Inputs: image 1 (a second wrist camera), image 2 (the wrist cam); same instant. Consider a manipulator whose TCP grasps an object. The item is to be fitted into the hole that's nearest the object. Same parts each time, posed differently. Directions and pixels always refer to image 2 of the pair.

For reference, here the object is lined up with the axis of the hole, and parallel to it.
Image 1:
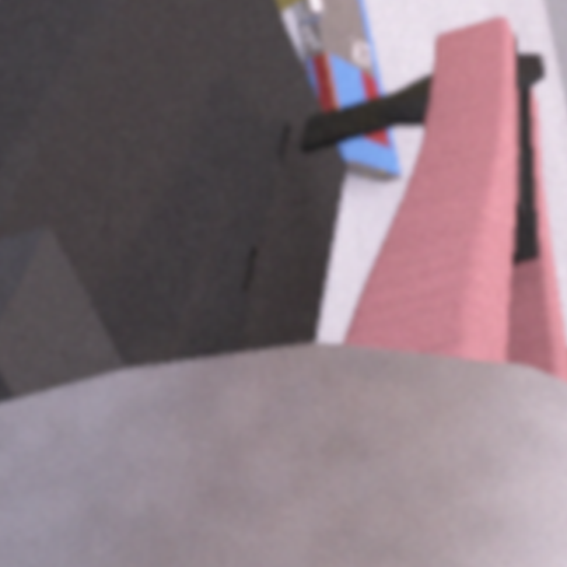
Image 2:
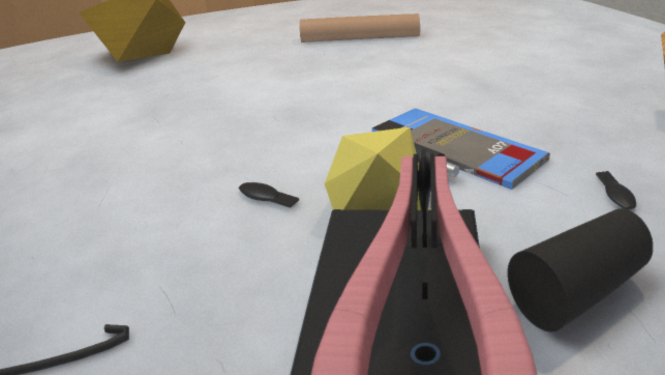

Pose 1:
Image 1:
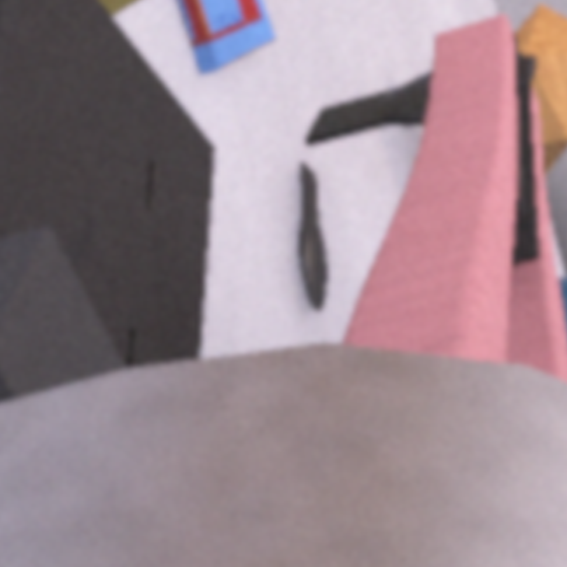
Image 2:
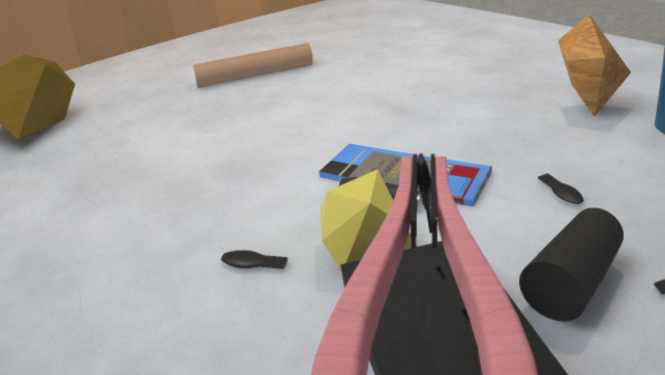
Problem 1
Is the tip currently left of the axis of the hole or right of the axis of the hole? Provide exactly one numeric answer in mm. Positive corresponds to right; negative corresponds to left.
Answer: -3.1

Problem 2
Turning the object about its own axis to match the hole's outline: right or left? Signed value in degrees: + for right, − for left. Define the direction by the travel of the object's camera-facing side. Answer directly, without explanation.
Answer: 20
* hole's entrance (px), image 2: (441, 272)
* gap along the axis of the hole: 25.7 mm

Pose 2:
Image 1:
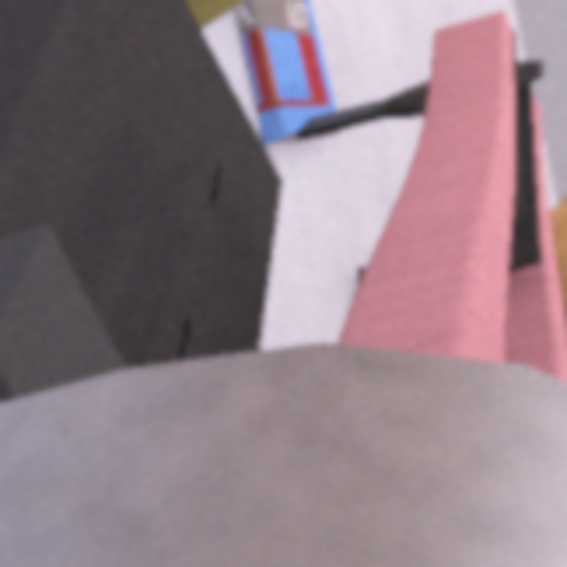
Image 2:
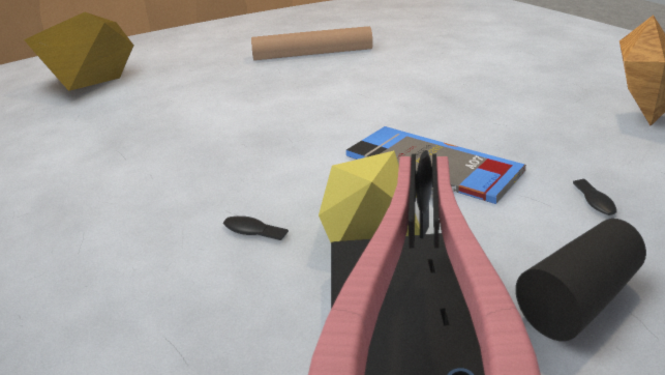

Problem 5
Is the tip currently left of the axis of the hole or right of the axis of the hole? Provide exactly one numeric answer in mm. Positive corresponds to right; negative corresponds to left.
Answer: -2.4

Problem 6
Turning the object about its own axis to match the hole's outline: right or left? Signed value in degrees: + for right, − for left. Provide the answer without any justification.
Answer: 26
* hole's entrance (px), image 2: (431, 265)
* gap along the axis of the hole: 12.1 mm

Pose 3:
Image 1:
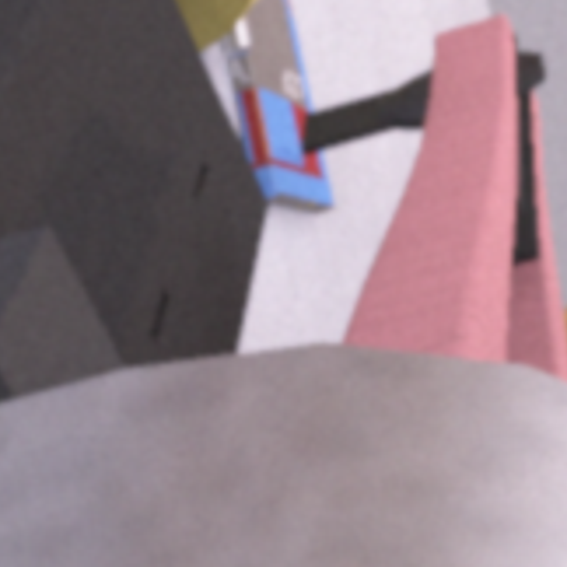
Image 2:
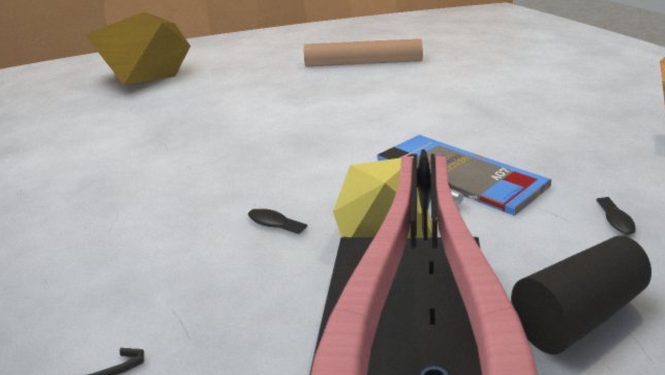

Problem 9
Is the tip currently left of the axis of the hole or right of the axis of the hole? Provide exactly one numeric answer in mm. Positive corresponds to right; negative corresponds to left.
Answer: -2.3

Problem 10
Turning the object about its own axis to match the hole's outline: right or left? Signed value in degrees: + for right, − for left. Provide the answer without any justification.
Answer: -6
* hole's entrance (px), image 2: (431, 267)
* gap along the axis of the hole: 14.8 mm
